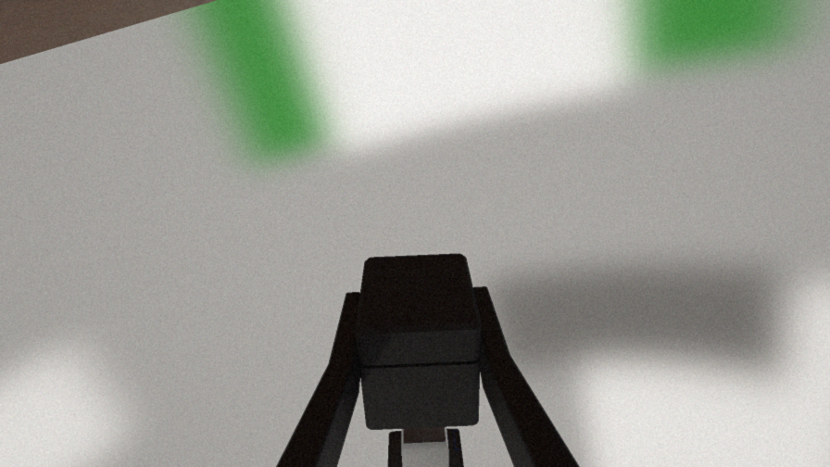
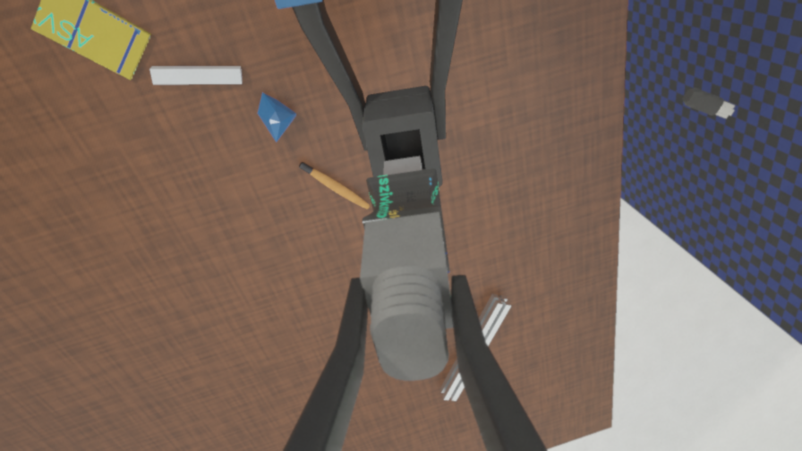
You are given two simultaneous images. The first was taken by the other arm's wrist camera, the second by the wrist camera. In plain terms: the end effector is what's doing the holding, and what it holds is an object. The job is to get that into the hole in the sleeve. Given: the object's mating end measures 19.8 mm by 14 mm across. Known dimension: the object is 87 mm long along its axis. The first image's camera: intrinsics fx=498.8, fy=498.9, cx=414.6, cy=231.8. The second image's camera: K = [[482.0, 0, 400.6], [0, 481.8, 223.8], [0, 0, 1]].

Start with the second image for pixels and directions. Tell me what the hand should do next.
Shift the object 1.2 mm nearer to the camera. Then push it straight in.
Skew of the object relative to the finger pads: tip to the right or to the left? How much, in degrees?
0°
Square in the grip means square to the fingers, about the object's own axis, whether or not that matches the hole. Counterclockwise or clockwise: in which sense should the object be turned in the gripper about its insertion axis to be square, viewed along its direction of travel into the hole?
Clockwise
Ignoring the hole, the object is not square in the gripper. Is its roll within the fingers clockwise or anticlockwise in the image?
Anticlockwise
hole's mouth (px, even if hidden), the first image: (420, 380)
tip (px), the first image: (423, 419)
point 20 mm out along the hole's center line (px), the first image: (422, 428)
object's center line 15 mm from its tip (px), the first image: (425, 452)
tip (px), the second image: (405, 178)
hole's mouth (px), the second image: (403, 156)
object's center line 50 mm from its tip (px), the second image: (408, 257)
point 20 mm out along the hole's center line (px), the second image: (404, 179)
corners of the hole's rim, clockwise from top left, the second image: (379, 134), (419, 128), (426, 176), (389, 181)
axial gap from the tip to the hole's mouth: 17.2 mm
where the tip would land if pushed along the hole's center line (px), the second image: (405, 158)
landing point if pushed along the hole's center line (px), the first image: (421, 377)
